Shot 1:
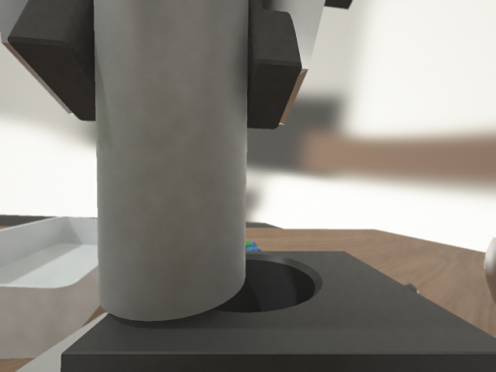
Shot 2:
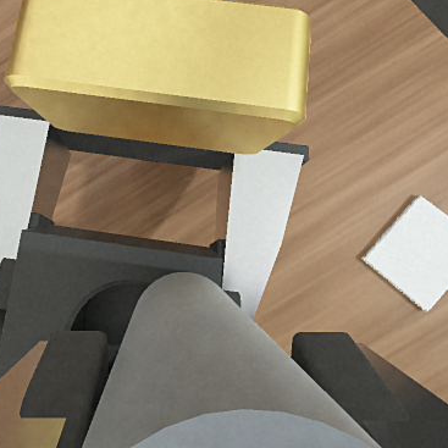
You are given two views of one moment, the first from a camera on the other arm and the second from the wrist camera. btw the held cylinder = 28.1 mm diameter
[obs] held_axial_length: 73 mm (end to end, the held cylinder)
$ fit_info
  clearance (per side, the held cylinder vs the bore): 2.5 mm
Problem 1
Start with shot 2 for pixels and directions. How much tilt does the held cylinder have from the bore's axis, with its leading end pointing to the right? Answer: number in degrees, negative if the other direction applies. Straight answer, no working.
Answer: 0
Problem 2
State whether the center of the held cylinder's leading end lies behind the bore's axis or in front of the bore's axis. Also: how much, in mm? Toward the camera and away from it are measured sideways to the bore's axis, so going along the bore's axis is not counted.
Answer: In front, 7 mm
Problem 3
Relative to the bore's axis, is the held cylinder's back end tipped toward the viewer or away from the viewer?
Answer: Toward
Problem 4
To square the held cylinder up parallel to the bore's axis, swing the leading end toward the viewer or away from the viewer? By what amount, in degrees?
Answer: Toward, 4°
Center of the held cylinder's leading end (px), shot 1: (179, 277)
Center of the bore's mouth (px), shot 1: (246, 273)
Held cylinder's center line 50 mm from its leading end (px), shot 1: (179, 35)
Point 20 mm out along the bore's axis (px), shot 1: (246, 193)
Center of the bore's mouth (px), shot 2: (127, 349)
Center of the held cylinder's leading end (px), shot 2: (184, 327)
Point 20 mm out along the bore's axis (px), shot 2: (117, 390)
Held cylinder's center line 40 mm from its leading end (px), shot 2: (200, 403)
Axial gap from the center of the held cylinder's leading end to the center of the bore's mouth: 2 mm
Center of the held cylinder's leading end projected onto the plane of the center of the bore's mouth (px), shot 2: (184, 324)
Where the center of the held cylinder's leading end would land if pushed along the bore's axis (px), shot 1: (178, 287)
